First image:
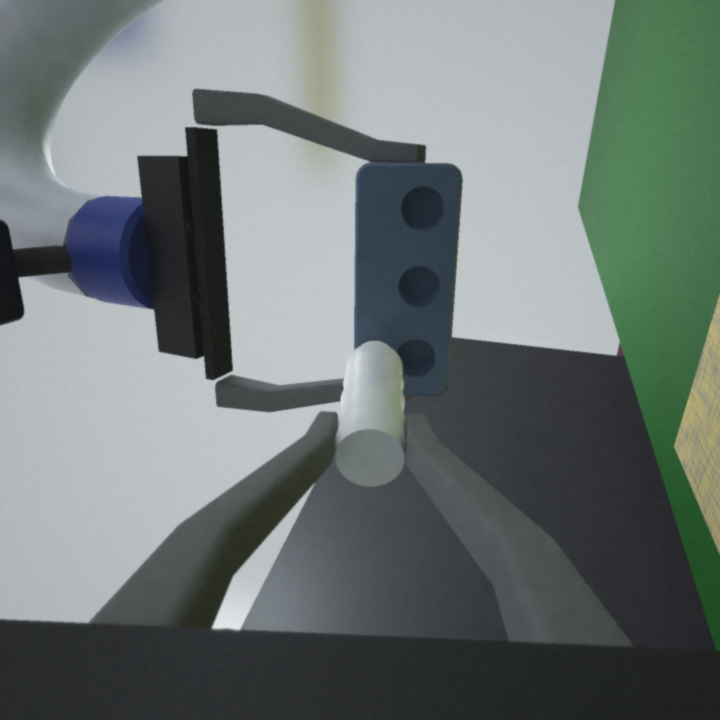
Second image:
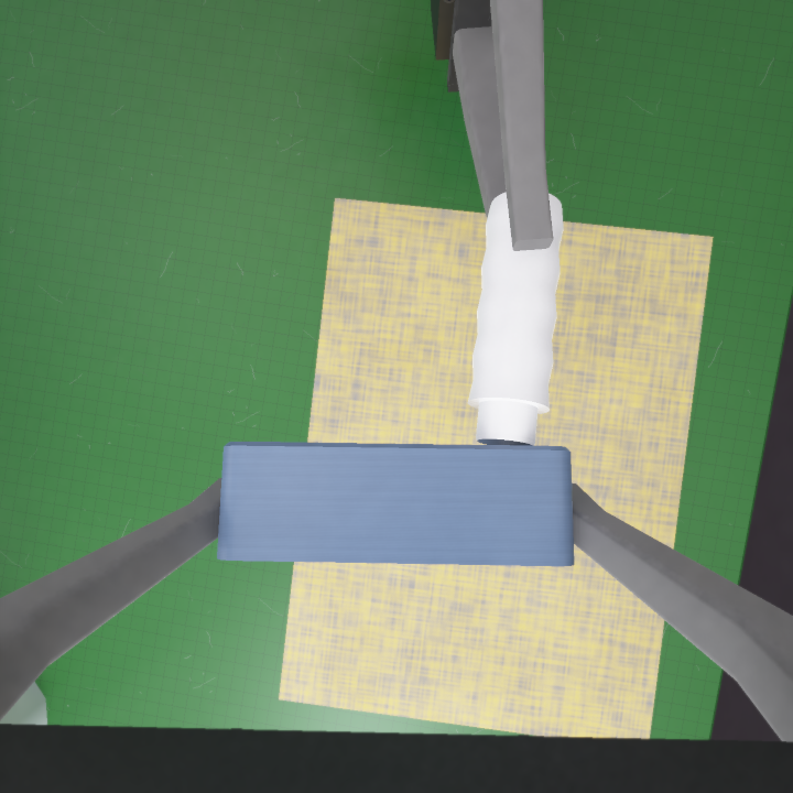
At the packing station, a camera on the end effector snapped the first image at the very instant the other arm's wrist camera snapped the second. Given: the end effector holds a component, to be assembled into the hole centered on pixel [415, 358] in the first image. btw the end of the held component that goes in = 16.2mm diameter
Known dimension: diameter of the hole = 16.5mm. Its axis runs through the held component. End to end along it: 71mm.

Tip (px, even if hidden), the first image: (374, 358)
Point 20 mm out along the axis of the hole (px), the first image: (416, 375)
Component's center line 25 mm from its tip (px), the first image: (373, 386)
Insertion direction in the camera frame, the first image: [0.08, -0.32, 0.94]
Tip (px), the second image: (504, 443)
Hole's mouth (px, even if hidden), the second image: (495, 451)
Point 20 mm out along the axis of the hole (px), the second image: (494, 386)
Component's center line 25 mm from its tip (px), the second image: (512, 356)
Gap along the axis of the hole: 1.0 mm
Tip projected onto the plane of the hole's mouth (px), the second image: (504, 447)
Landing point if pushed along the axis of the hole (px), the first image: (375, 357)
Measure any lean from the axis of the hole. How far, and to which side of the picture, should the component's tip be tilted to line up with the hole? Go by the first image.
2° to the right
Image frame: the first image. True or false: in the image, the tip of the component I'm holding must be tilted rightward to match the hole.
True
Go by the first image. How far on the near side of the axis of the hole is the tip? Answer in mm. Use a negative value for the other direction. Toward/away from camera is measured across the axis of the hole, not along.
-0.8
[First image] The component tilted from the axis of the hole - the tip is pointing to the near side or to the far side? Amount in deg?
6° to the near side
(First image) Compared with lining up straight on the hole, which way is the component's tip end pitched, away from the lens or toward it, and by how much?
Toward the lens, 6°
